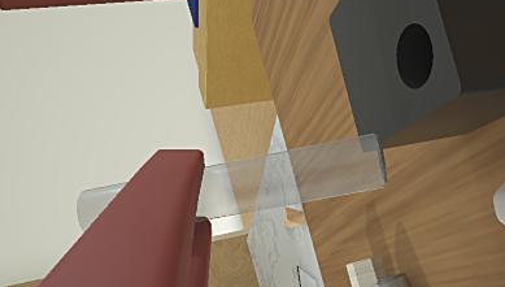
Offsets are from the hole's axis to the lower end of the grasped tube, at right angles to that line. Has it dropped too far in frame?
Yes
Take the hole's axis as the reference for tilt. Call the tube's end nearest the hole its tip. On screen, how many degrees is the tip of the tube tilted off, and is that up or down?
3°, up
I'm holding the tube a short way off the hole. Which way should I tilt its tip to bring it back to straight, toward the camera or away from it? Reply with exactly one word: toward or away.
away
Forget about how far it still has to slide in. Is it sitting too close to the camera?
No
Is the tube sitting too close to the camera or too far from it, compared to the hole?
Too far
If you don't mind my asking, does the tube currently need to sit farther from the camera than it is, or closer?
closer
